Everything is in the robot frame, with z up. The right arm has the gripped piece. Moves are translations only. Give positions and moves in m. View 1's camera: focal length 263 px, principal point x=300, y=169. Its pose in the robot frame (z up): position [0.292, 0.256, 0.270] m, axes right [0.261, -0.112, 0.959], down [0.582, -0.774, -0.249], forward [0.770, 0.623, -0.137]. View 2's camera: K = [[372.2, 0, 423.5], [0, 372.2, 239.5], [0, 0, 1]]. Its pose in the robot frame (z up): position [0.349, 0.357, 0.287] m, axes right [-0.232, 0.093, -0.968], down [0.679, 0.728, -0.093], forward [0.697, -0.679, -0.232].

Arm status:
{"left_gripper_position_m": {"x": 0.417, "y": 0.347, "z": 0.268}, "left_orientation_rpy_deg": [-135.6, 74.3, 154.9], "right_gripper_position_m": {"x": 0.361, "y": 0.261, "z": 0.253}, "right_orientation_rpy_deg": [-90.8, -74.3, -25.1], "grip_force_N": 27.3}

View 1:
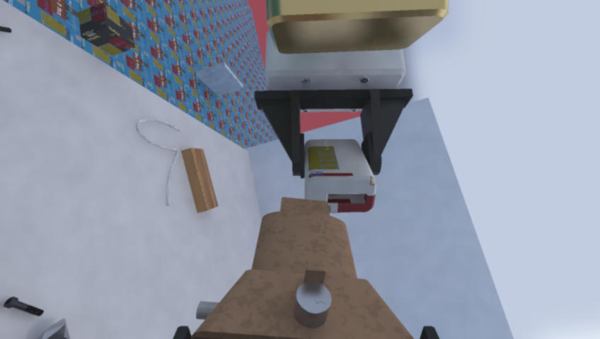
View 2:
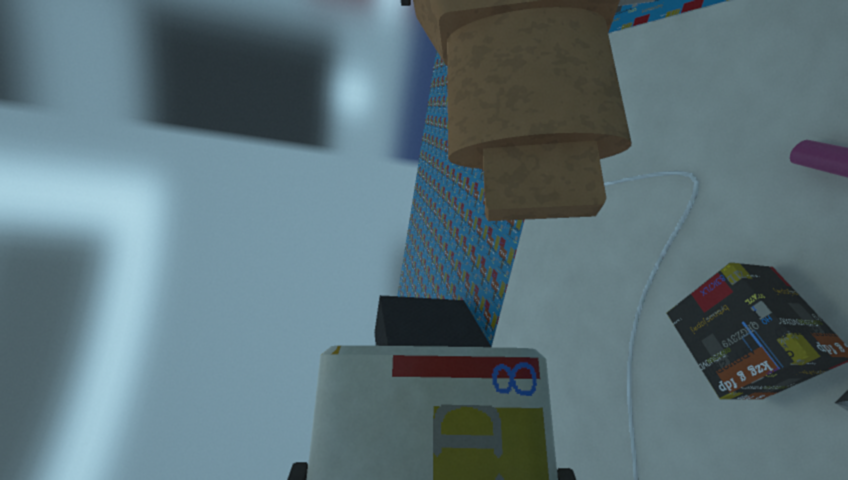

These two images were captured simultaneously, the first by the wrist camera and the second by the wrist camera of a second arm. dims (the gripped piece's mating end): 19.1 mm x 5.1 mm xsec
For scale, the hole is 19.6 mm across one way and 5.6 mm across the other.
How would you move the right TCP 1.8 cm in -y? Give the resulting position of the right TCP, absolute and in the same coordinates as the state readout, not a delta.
{"x": 0.361, "y": 0.243, "z": 0.253}

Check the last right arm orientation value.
[-90.8, -74.3, -25.1]

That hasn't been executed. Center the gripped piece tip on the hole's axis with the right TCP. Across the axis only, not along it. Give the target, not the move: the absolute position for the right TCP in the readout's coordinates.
{"x": 0.378, "y": 0.253, "z": 0.271}
